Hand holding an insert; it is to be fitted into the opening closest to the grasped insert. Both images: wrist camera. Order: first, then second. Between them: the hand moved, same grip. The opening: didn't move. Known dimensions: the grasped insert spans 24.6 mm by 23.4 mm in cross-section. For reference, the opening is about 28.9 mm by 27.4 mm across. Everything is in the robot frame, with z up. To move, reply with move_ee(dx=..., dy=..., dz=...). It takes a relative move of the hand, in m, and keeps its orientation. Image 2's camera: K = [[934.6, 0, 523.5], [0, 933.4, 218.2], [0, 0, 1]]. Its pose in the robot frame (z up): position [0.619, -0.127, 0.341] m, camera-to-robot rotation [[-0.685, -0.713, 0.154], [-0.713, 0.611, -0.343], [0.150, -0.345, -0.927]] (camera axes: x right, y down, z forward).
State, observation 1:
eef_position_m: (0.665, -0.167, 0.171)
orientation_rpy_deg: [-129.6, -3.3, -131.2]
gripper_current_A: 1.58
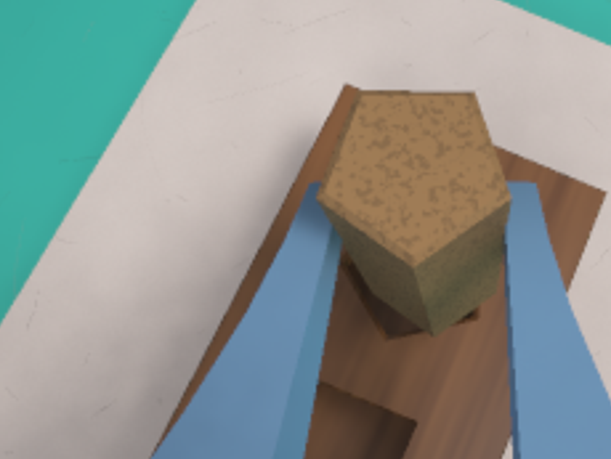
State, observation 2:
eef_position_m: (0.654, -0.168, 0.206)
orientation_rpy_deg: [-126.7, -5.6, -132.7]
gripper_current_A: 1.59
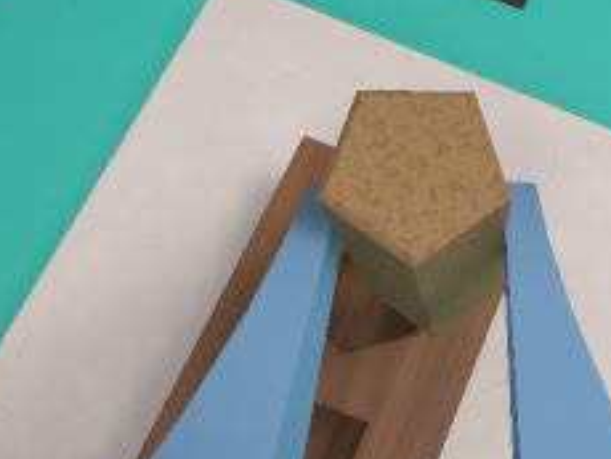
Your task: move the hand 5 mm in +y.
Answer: move_ee(dx=0.000, dy=0.005, dz=0.000)
